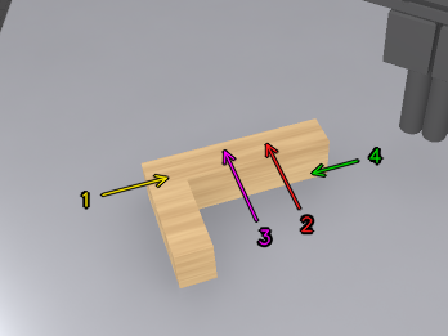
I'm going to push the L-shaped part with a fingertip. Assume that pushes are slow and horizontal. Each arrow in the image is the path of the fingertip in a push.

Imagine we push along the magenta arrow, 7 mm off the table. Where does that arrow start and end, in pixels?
From [256, 220] to [224, 151]

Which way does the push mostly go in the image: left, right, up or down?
up

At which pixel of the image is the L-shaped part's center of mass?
[221, 188]

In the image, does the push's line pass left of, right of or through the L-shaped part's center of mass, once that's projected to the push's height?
Right of it

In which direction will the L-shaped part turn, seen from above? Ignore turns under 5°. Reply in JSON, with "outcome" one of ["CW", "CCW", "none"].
{"outcome": "CCW"}
